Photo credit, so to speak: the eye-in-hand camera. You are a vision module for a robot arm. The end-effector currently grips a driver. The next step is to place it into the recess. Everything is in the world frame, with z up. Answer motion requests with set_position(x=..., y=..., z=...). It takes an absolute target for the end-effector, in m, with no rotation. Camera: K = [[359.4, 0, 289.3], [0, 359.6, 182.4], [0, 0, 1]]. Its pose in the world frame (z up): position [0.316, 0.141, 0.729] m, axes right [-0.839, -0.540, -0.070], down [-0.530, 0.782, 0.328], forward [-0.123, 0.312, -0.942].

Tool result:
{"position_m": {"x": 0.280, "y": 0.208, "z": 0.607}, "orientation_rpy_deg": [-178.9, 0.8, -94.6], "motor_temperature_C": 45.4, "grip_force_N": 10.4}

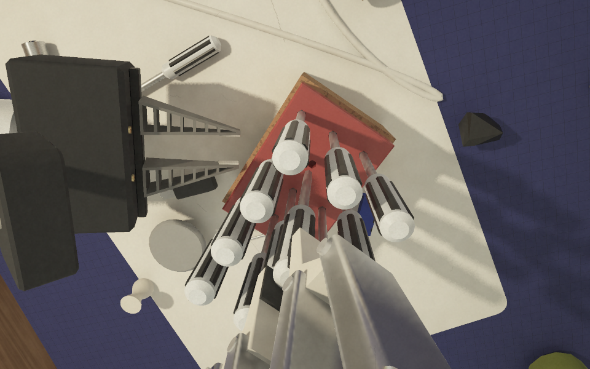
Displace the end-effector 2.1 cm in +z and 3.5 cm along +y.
set_position(x=0.280, y=0.243, z=0.628)
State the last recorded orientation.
[-178.9, 0.8, -94.6]
